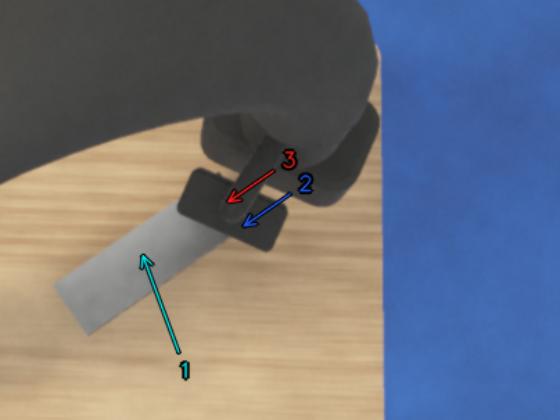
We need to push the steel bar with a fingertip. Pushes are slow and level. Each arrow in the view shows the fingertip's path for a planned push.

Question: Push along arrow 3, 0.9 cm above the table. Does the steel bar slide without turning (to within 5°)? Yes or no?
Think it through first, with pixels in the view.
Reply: The push goes from (273, 170) to (228, 201).
In the view, it goes mostly left.
The center of mass is at (153, 253).
The push's line passes through the center of mass.
Pushing left, through the center of mass, slides it with almost no turn.
Answer: Yes
